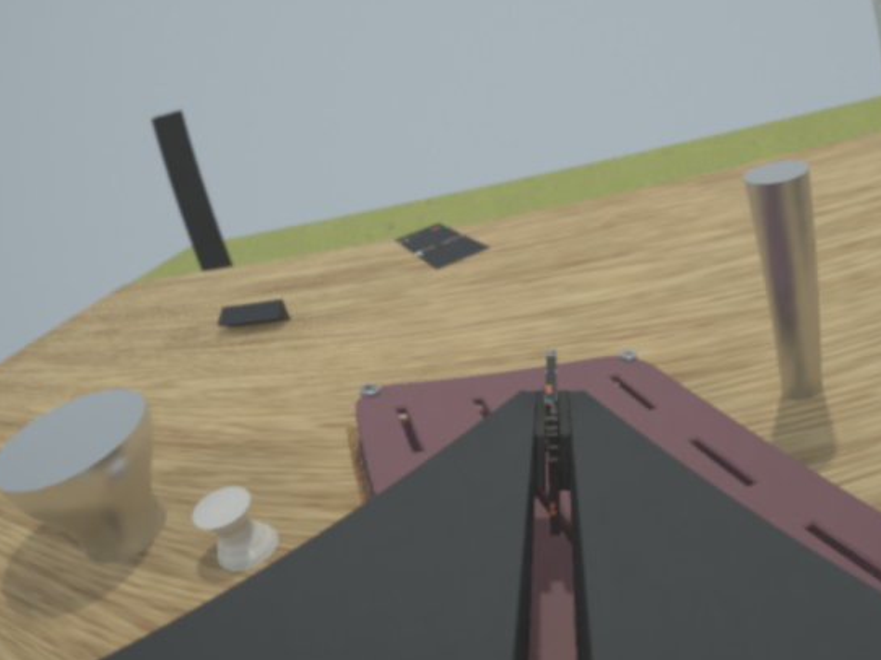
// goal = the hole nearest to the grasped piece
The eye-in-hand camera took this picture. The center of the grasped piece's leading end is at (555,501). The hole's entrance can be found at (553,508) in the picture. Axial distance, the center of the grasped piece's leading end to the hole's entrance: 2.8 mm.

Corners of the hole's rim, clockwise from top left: (526,480), (537,477), (583,539), (571,542)

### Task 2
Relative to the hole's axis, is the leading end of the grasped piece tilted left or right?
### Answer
Right

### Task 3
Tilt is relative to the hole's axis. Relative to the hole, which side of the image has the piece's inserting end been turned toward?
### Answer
Right

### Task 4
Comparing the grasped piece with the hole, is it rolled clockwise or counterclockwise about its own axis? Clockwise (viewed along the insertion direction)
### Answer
Clockwise

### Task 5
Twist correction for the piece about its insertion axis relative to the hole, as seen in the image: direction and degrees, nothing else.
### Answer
counterclockwise 23°

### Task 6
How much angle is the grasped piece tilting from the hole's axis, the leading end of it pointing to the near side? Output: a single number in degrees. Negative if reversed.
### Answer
0
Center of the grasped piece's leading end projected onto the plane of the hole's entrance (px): (555,511)
